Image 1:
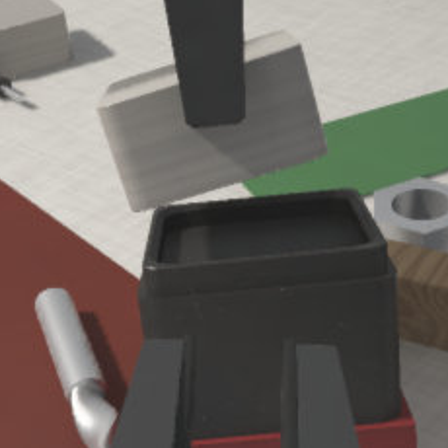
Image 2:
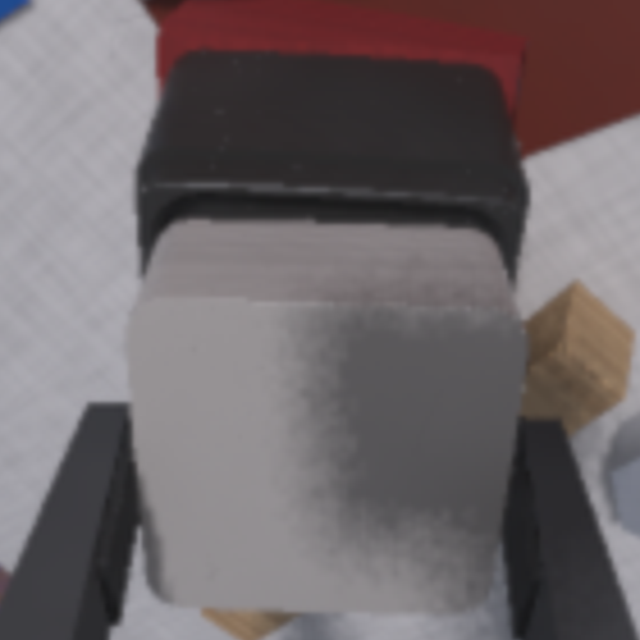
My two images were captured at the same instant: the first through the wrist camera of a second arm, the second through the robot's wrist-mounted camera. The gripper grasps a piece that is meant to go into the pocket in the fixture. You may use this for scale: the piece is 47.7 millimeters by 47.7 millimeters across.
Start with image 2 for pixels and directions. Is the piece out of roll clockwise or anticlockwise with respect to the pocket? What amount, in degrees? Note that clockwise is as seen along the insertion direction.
anticlockwise, 1 degree
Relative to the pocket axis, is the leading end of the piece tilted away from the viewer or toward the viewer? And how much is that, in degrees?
away, 11 degrees
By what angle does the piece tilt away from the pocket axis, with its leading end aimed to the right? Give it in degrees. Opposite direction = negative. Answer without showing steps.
-1
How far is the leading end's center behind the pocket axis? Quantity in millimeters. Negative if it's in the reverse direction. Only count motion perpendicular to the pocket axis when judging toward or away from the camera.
-6.8
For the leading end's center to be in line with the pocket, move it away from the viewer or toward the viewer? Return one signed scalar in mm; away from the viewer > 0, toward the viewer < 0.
6.8
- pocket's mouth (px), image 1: (259, 223)
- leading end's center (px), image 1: (226, 164)
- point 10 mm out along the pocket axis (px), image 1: (256, 185)
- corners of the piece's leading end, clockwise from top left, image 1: (140, 172), (308, 121), (331, 154), (129, 216)
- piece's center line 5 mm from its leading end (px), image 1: (221, 145)
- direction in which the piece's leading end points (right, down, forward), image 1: [0.28, 0.89, 0.36]
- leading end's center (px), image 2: (324, 375)
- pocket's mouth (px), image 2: (324, 342)
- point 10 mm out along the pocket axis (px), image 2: (322, 383)
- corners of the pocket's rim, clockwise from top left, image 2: (158, 200), (504, 218), (460, 460), (173, 446)
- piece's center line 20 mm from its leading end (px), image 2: (323, 452)
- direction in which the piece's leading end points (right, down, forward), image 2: [0.01, -0.53, 0.85]
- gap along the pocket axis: 15.8 mm
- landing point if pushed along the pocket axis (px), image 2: (326, 308)
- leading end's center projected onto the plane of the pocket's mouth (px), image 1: (232, 226)
